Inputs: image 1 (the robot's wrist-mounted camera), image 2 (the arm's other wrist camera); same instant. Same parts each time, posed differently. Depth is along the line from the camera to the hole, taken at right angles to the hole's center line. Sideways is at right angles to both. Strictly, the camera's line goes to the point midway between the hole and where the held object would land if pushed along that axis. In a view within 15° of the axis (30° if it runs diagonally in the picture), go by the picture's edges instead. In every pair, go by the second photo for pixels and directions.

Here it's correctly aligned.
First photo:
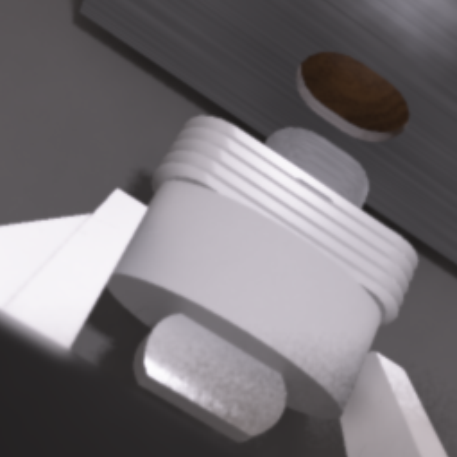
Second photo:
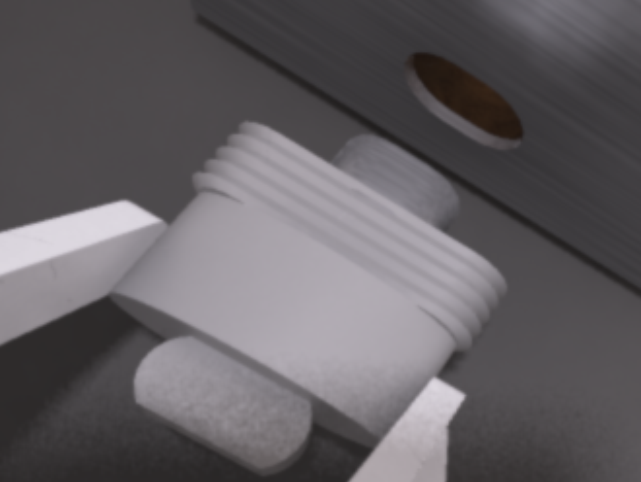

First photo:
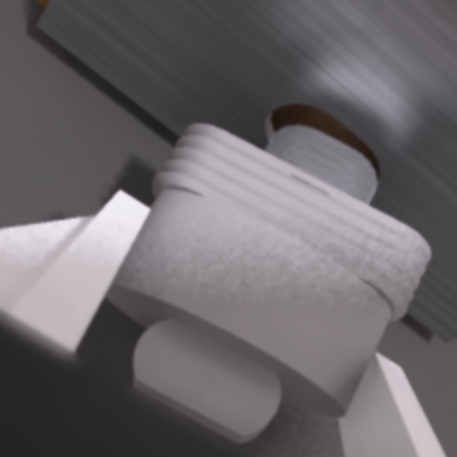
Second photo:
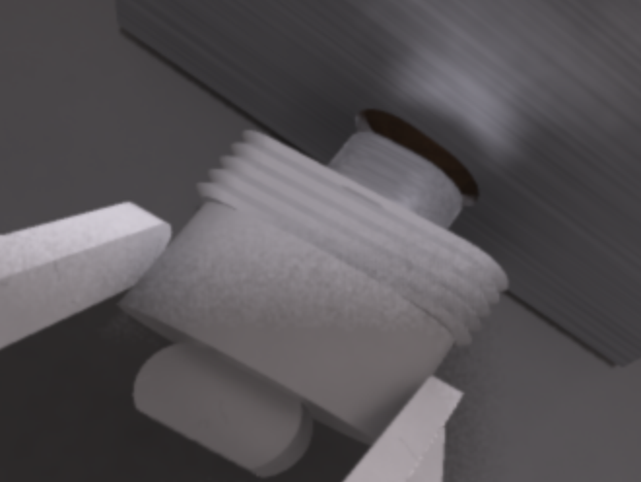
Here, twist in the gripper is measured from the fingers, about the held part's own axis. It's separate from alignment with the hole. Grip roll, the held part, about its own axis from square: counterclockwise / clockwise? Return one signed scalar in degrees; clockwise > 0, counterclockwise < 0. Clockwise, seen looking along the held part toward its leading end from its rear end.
-12.4
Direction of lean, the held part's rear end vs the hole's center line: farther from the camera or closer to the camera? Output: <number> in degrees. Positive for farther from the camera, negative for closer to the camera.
4.9
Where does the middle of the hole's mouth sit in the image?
[417, 159]

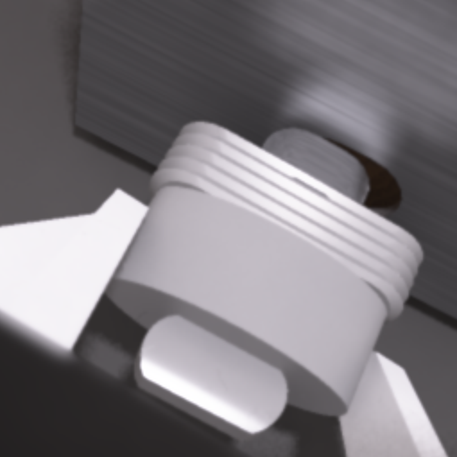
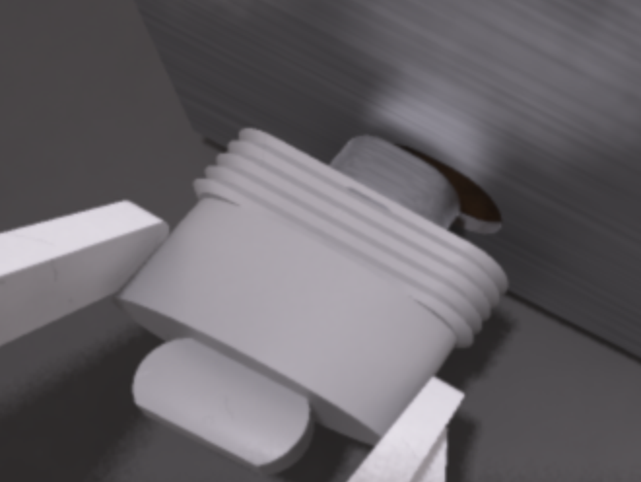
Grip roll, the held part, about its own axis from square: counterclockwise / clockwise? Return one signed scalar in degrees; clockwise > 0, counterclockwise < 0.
-6.8
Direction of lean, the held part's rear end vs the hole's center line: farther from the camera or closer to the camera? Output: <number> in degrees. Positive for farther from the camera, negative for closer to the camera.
0.0
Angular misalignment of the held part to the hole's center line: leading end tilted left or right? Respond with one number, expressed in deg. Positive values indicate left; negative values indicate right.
0.0
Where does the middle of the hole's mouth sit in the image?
[440, 190]

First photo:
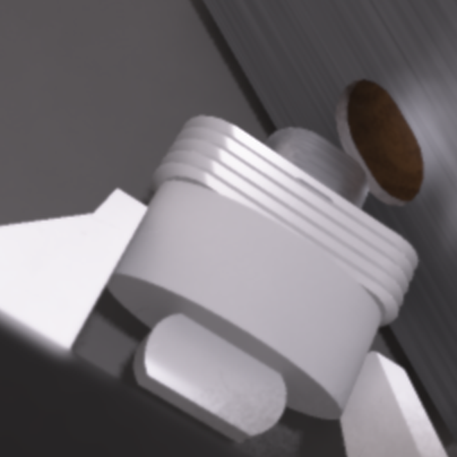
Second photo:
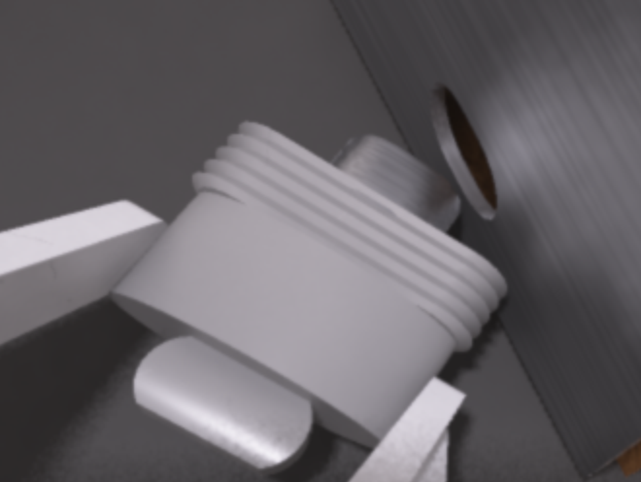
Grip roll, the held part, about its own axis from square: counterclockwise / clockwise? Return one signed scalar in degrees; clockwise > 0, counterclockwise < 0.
0.0
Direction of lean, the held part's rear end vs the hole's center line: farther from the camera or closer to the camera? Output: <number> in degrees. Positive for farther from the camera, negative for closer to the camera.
-15.4
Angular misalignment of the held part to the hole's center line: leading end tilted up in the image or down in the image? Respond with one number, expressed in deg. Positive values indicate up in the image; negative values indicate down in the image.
29.8
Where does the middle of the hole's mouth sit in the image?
[462, 151]

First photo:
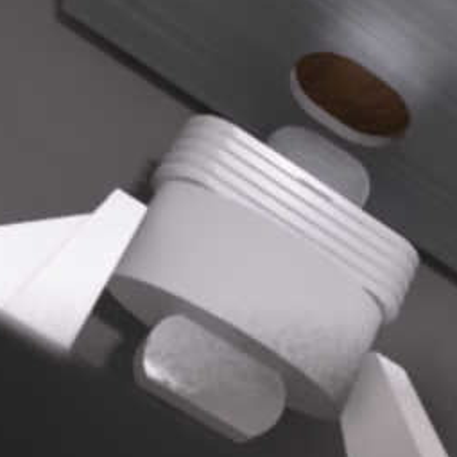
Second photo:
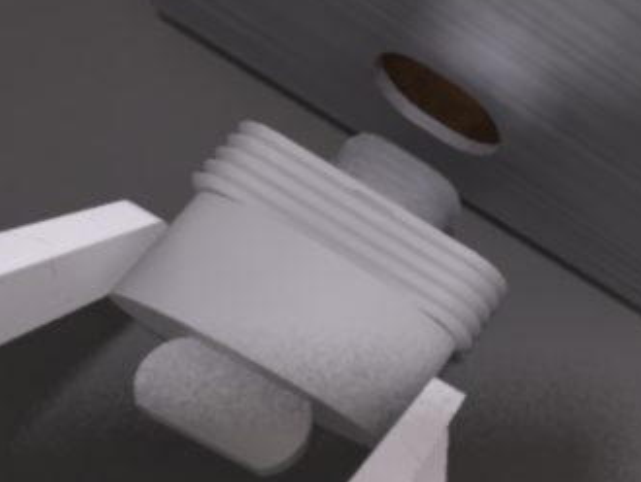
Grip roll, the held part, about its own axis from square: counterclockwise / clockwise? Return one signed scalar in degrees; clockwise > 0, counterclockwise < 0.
0.0
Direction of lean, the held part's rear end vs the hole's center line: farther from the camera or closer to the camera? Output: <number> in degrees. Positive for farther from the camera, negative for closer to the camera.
0.0
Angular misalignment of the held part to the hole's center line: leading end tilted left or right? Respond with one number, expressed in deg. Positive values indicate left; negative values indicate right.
0.0
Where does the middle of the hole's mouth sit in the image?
[436, 106]

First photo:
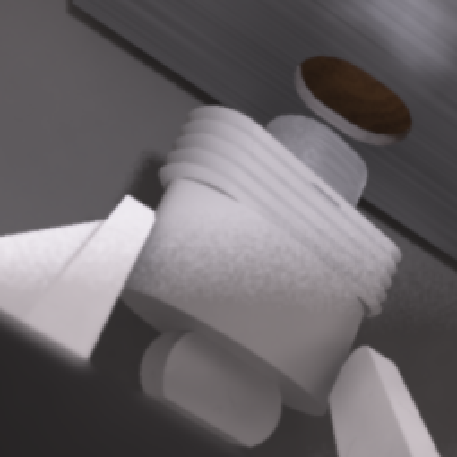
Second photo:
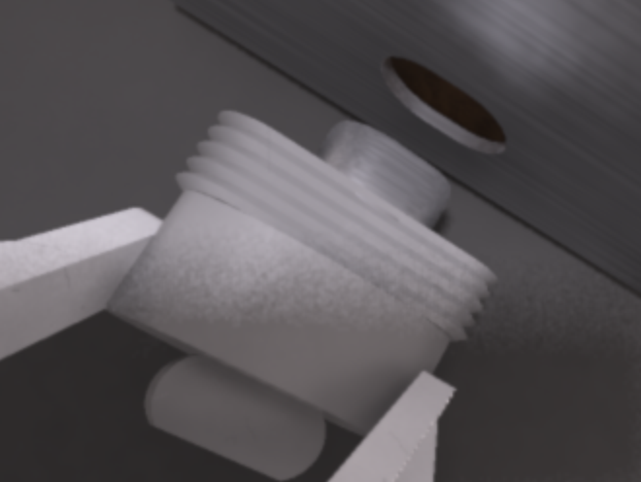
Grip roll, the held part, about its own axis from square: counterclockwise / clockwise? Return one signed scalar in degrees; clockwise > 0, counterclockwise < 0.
21.3
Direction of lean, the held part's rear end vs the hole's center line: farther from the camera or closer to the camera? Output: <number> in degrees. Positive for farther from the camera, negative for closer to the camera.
2.0
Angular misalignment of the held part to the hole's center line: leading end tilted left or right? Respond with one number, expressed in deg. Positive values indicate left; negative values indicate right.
5.0
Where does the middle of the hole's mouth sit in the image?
[444, 107]
